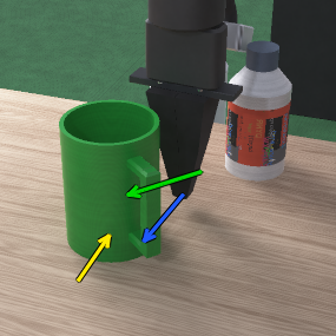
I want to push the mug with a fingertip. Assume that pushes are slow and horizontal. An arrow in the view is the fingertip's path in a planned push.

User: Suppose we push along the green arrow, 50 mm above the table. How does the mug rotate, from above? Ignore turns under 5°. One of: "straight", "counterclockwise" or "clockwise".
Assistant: clockwise
